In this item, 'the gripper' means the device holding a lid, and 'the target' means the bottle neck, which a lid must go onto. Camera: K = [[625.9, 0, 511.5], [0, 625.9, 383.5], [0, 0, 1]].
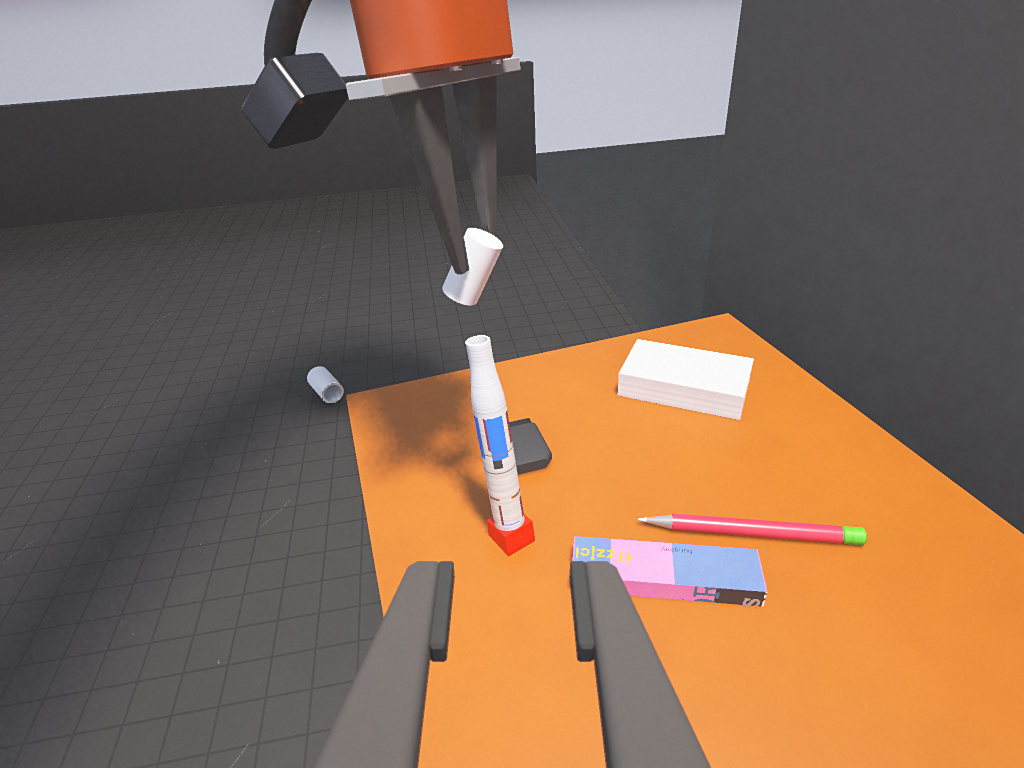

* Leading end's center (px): (459, 295)
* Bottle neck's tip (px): (477, 340)
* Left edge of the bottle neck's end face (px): (465, 342)
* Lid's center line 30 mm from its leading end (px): (483, 241)
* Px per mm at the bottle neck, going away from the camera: 0.8
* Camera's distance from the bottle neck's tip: 31.9 cm

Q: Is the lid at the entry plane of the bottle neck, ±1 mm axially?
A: No
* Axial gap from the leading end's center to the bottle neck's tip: 24 mm
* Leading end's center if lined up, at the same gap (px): (469, 295)
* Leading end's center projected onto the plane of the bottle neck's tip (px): (467, 339)

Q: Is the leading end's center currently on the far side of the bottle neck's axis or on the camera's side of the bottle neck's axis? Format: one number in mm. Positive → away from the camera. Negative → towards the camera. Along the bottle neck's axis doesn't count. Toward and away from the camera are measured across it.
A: 3

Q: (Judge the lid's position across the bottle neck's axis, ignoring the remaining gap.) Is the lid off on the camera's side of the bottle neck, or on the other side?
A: the other side

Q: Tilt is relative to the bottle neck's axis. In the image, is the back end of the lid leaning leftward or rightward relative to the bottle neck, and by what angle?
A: Rightward, 31°

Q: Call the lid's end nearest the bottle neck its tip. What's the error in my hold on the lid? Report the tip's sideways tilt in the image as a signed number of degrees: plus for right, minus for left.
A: -31°

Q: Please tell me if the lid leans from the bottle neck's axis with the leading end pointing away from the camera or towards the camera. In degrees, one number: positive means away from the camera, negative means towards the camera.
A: 10
